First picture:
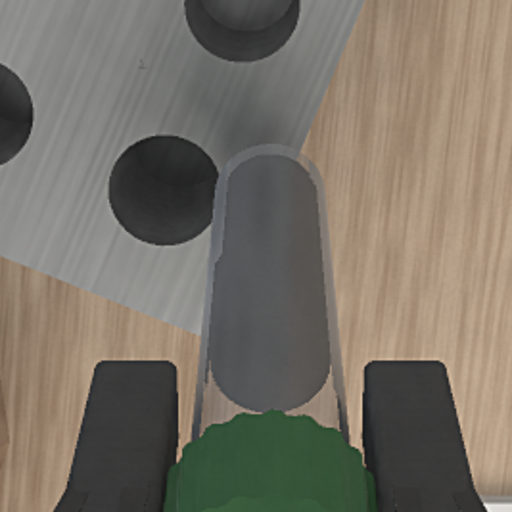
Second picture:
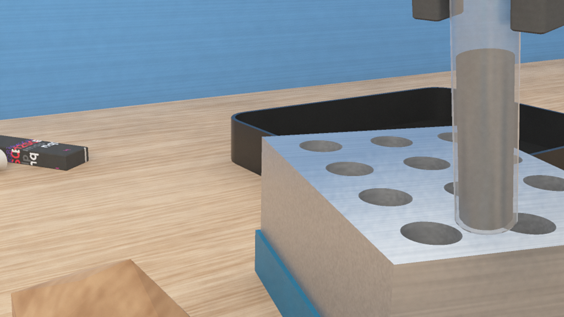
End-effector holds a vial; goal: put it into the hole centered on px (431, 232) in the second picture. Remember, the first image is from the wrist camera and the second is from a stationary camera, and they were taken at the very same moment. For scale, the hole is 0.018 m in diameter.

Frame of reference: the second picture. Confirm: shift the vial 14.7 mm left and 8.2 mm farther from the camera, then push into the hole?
No. Tilt the vial's rear end 6° right and 8° farther from the camera, pivoting on its tip. Then make that move, and slide it straight in.
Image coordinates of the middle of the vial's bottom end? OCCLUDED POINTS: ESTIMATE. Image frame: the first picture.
(270, 192)
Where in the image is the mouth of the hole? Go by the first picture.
(164, 190)
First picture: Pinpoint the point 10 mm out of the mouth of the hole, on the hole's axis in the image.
(159, 207)
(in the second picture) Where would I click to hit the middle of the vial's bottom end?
(485, 221)
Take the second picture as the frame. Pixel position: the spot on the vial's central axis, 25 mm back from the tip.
(485, 137)
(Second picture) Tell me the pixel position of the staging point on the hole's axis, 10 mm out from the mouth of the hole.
(433, 200)
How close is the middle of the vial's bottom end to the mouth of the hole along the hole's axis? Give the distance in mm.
8.5 mm
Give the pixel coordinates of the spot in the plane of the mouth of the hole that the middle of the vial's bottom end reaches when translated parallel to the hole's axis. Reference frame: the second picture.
(482, 249)
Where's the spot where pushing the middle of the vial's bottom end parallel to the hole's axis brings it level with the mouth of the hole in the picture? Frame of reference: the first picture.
(270, 179)
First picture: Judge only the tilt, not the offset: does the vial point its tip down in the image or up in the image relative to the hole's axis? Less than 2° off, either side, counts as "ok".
Up
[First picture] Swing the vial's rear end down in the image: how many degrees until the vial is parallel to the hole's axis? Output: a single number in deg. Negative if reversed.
-10
